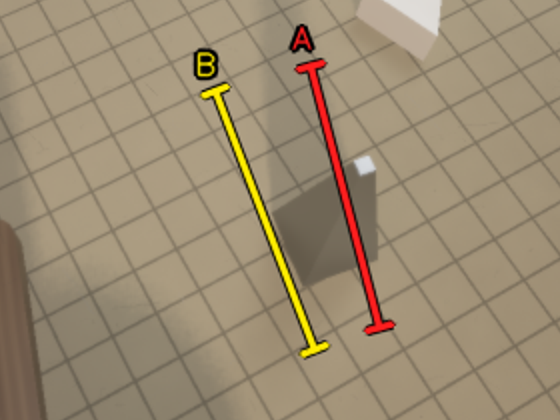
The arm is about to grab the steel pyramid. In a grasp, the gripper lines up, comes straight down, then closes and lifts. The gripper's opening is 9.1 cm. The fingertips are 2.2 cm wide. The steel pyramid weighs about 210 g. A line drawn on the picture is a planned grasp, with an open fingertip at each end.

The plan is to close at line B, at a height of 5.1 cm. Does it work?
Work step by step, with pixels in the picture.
Open fingertips: (215, 91) and (314, 349)
Way in: clear.
Between the pads: nothing. They close 1.3 cm to the side of it.
Answer: No
